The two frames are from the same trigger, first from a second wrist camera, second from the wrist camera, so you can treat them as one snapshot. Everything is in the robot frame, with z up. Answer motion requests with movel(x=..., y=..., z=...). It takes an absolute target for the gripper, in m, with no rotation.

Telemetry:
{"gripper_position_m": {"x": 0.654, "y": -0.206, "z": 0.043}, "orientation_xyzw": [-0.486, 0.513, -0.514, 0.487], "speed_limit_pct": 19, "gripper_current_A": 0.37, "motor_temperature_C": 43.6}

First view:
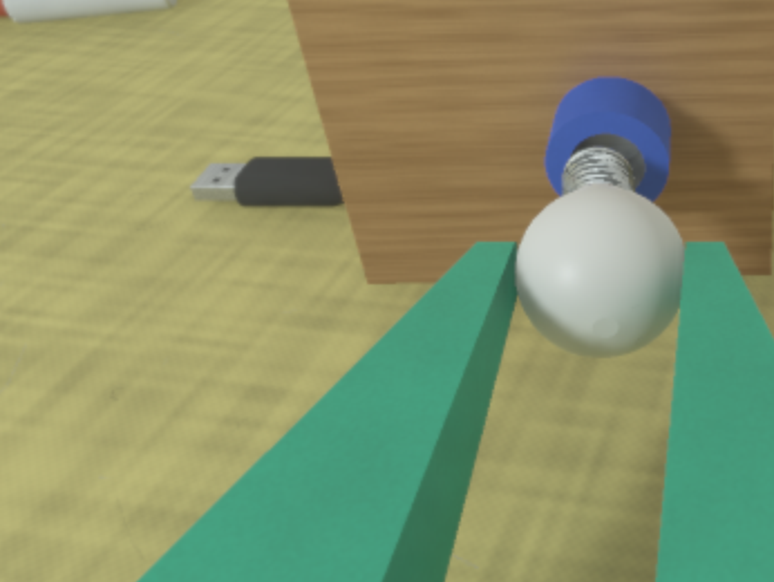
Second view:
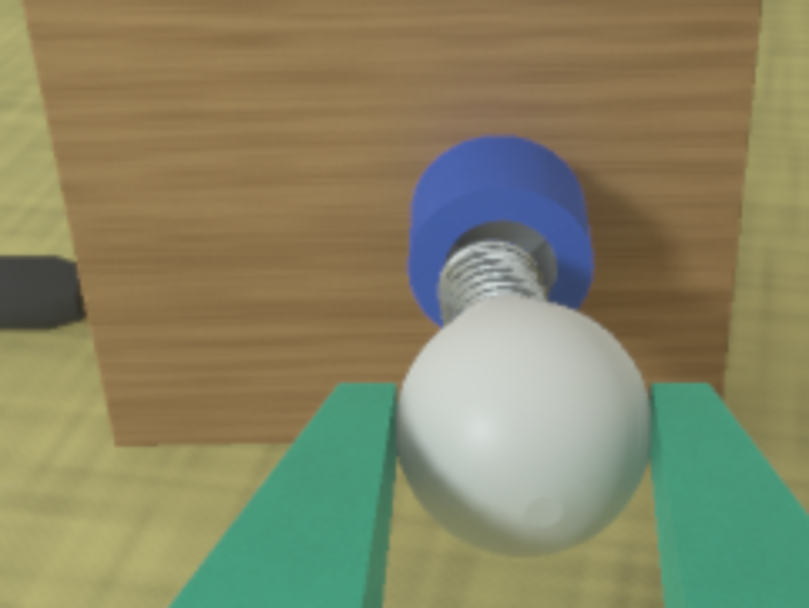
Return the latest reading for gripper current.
0.37 A
